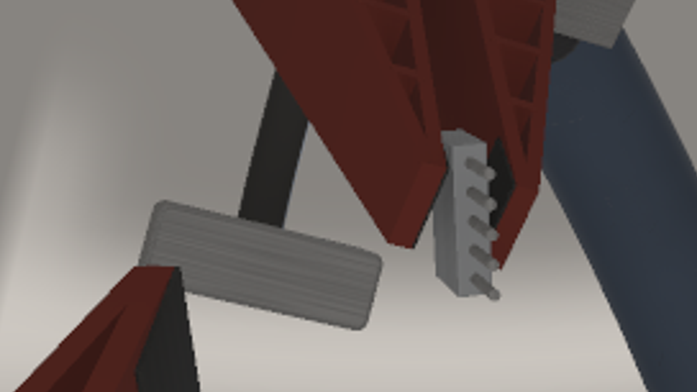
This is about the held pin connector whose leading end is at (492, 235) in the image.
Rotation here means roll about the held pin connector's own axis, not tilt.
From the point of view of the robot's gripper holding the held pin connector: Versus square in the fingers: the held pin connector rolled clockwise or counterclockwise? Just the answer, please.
Clockwise
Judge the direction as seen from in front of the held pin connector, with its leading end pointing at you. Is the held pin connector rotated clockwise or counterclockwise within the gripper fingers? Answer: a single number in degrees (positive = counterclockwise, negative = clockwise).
20
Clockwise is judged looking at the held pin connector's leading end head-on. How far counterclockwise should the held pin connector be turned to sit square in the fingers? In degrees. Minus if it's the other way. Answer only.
-20
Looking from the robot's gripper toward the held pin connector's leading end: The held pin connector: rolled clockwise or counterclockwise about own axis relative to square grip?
Clockwise
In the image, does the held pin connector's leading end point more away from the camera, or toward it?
Toward
